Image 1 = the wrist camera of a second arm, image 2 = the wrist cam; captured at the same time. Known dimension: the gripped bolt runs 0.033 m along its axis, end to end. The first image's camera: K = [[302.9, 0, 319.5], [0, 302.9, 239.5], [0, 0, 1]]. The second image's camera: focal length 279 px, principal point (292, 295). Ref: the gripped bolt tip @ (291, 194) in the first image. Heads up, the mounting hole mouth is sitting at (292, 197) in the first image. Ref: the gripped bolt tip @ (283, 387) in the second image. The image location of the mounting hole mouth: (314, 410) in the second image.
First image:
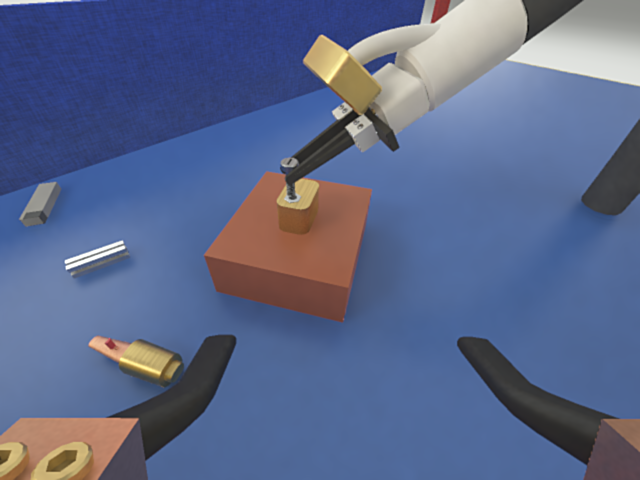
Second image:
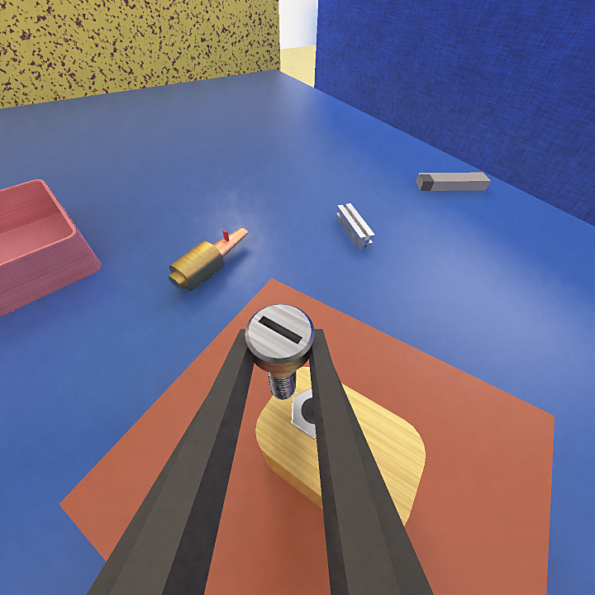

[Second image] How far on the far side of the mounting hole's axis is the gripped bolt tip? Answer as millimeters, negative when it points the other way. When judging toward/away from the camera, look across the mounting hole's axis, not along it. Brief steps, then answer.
The second image: tip at (283, 387), mounting hole at (314, 410)
The first image: tip at (291, 194), mounting hole at (292, 197)
Let g be the gap along the axis, d the offset away from the second image's camera, and s the offset to the right in the second image
s ≈ -10.3 mm
In the second image it looks 4.3 mm out along the axis: 0.3 g + 0.94 d + 0.16 s = 4.3
In the first image it looks 2.3 mm out along the axis: 0.81 g - 0.09 d + 0.58 s = 2.3
Solving: g = 10.5 mm, d = 3.0 mm
Answer: 3.0
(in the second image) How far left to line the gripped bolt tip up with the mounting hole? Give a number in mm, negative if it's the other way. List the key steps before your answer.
Tip at (283, 387), mounting hole at (314, 410)
Gap along the axis ≈ 10.4 mm
Pushed straight in, it lands at (283, 399)
Its miss has a component of 30.7 px left
Scale that way ≈ 3.0 px/mm
Offset = 30.7 / 3.0 = 10.2 mm
Answer: -10.2
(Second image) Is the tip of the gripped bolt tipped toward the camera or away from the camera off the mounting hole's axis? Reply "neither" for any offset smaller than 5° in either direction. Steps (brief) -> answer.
If it were straight, the gripped bolt would be seen about 21° from end-on
It's seen about 21° from end-on
Its top leans 21 - 21 = 0°
Answer: neither
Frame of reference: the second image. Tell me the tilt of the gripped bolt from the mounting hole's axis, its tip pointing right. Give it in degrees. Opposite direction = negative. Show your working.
Tip at (283, 387)
30 mm back along its center line: (280, 337)
If it were straight, that would be at (279, 337)
The difference has a component of 0.9 px right
At about 4.41 px/mm, that's 0.9 / 4.41 = 0.2 mm
Its top leans asin(0.2 / 30) = 0° that way
Answer: 0
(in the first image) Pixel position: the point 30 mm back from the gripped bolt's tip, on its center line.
(289, 165)
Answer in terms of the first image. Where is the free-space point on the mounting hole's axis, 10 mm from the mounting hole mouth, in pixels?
(292, 188)
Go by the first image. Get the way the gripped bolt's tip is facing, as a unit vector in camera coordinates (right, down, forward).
[-0.03, 0.73, 0.69]
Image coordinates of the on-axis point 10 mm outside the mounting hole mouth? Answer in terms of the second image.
(316, 400)
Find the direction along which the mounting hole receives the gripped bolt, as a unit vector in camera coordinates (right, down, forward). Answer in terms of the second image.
[0.00, 0.63, 0.77]
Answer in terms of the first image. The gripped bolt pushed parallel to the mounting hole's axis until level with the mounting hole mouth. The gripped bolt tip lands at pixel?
(291, 204)
